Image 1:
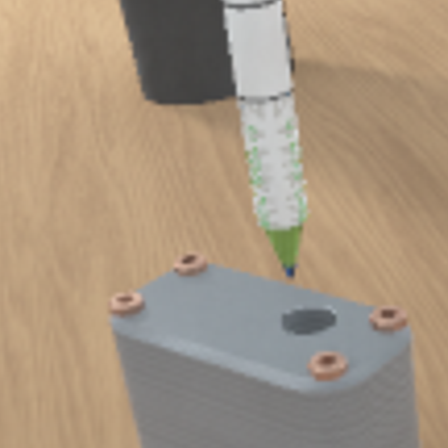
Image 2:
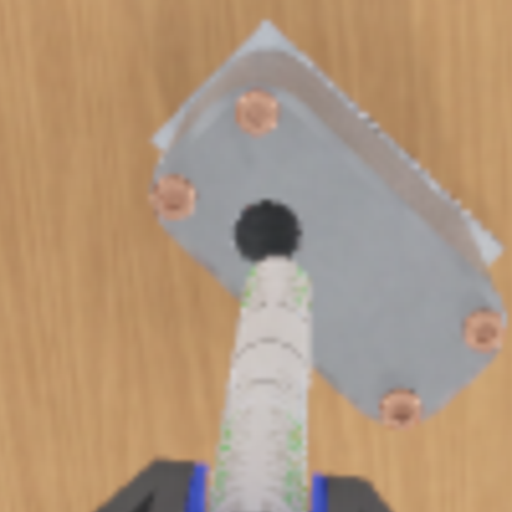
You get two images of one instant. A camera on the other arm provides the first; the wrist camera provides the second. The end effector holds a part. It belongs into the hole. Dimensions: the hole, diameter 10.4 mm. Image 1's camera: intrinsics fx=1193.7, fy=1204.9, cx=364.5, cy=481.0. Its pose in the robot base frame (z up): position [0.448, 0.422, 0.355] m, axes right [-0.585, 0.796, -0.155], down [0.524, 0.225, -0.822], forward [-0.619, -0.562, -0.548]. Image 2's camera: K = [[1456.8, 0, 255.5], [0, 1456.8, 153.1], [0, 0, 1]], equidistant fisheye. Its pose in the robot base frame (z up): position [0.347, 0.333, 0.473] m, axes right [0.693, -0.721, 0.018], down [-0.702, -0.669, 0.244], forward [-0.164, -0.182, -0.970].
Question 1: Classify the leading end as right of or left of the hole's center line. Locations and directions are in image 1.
left

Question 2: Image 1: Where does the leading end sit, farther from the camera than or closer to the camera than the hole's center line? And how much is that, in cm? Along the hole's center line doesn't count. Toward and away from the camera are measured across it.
farther, 0.32 cm

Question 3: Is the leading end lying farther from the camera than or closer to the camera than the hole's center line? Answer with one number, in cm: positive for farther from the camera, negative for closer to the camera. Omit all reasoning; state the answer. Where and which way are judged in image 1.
0.32

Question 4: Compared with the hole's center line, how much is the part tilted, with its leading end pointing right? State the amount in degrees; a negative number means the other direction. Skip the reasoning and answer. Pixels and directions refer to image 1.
0
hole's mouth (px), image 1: (308, 319)
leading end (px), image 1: (291, 278)
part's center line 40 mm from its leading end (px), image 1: (259, 54)
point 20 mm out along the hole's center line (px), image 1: (295, 217)
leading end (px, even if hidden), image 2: (279, 267)
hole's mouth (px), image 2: (267, 234)
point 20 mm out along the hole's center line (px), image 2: (262, 268)
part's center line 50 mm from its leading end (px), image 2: (268, 382)
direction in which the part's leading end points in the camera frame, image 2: [0.04, -0.19, 0.98]
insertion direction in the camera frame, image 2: [0.04, -0.19, 0.98]
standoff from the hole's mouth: 0.71 cm
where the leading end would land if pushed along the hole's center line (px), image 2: (280, 254)
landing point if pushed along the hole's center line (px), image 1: (295, 312)

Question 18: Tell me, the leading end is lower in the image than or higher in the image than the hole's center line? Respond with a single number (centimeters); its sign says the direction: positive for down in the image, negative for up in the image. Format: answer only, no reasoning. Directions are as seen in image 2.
0.33

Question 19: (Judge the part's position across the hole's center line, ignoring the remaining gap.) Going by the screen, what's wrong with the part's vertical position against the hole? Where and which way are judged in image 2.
It's low
